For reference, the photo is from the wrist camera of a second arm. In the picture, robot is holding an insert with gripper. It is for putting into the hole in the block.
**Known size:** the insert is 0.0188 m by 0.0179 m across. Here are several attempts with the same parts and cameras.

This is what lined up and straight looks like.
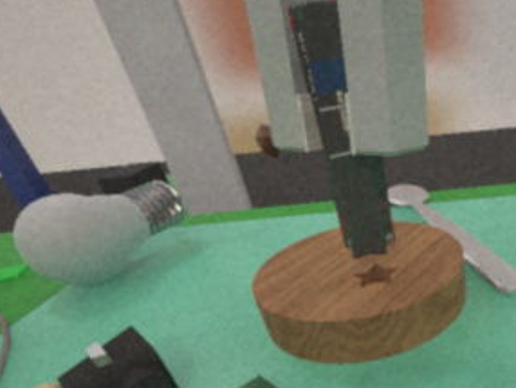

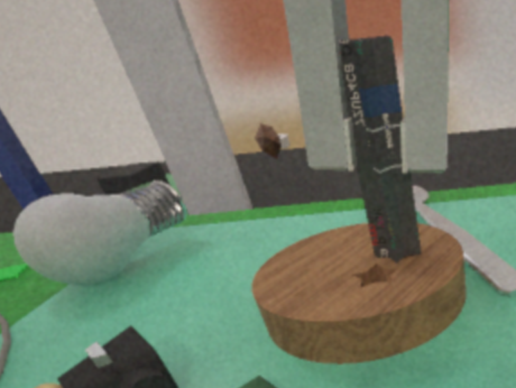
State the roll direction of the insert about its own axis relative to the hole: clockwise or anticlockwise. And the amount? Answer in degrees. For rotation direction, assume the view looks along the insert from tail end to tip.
26 deg anticlockwise
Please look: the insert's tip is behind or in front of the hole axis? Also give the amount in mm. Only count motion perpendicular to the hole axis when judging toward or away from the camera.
11.4 mm behind
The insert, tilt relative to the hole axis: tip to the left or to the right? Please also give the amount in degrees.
0 deg
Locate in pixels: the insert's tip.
[399, 253]
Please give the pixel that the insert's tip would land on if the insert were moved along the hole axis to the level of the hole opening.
[400, 257]

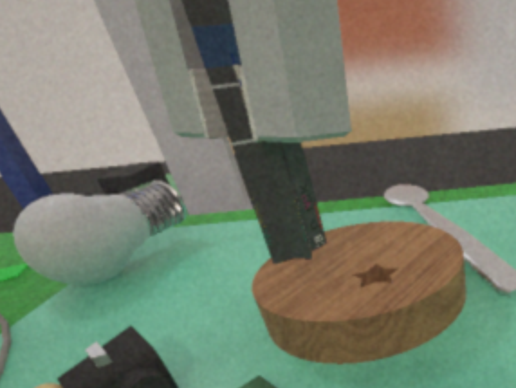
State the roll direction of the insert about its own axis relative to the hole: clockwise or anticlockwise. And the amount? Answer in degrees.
0 deg
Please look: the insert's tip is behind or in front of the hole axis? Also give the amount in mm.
11.9 mm in front
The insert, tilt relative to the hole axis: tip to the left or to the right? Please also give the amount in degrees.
0 deg
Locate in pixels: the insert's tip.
[297, 252]
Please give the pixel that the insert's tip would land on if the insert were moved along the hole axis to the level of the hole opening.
[313, 305]

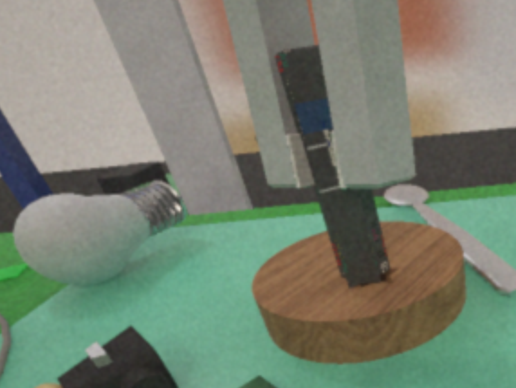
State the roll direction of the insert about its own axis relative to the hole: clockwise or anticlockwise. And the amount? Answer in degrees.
0 deg
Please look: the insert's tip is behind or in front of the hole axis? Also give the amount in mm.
2.7 mm in front
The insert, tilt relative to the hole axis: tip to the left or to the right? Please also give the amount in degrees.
2 deg right
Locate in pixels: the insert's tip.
[366, 277]
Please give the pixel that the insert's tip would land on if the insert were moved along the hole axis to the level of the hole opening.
[366, 280]

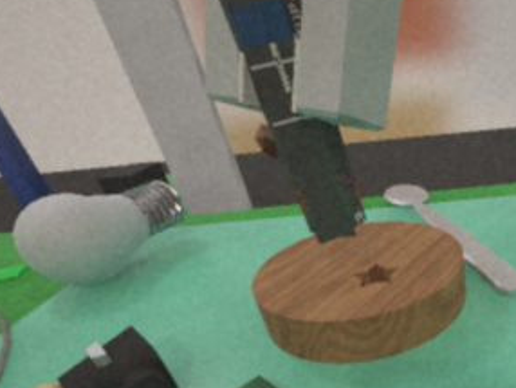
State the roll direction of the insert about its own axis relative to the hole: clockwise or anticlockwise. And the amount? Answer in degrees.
2 deg anticlockwise
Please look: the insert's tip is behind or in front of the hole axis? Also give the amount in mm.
11.6 mm in front
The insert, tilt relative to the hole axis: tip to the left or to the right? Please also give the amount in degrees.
5 deg right
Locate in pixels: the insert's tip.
[339, 231]
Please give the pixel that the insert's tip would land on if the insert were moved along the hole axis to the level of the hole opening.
[354, 294]

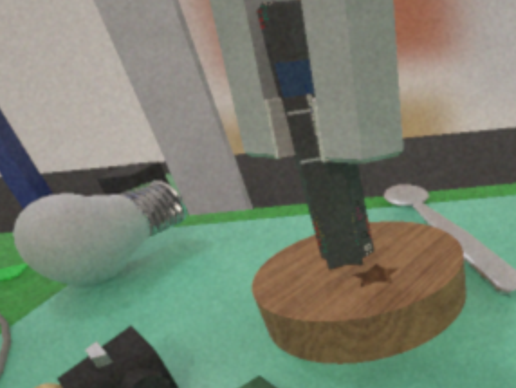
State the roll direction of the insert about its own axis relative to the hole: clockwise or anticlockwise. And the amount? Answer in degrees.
0 deg
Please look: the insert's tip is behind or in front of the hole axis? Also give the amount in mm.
6.2 mm in front
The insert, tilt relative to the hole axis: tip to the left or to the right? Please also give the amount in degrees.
0 deg
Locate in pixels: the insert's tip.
[347, 259]
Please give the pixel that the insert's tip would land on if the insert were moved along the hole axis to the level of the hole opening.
[354, 287]

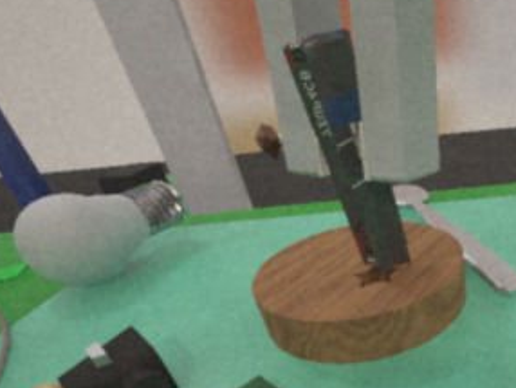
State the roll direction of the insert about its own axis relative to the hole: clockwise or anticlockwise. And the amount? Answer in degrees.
18 deg anticlockwise
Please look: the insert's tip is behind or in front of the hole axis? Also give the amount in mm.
1.9 mm behind
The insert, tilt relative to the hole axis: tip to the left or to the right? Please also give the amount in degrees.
7 deg right
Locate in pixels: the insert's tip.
[389, 259]
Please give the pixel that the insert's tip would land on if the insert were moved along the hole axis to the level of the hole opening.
[391, 269]

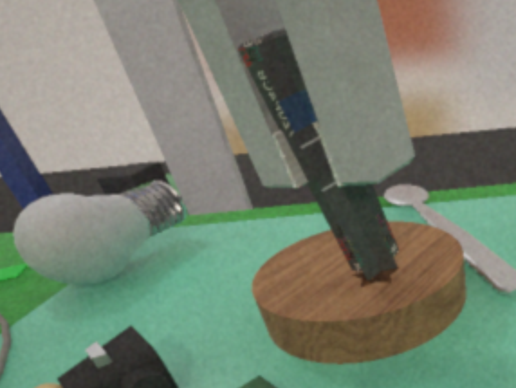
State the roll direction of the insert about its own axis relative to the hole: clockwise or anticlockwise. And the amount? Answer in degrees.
11 deg anticlockwise
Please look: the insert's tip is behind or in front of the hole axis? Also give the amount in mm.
5.8 mm in front
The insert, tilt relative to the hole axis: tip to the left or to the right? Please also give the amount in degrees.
12 deg right
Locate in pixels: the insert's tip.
[378, 265]
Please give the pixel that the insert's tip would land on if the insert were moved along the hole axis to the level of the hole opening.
[381, 281]
